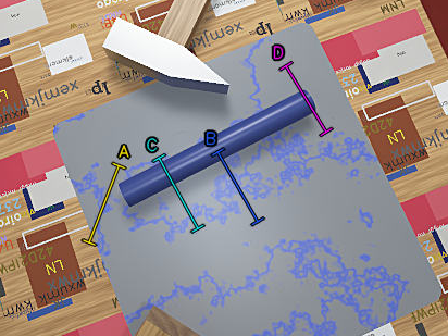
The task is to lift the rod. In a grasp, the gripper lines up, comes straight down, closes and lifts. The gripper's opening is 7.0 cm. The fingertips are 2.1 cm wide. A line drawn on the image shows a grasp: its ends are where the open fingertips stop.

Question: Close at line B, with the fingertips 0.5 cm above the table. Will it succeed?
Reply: No
